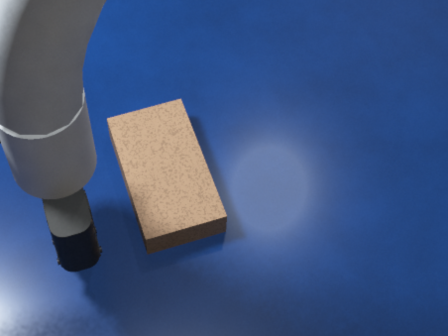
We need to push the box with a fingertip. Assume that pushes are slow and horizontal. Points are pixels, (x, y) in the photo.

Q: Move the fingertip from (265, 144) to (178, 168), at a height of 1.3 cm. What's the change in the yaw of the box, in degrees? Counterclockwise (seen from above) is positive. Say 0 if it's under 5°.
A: 0
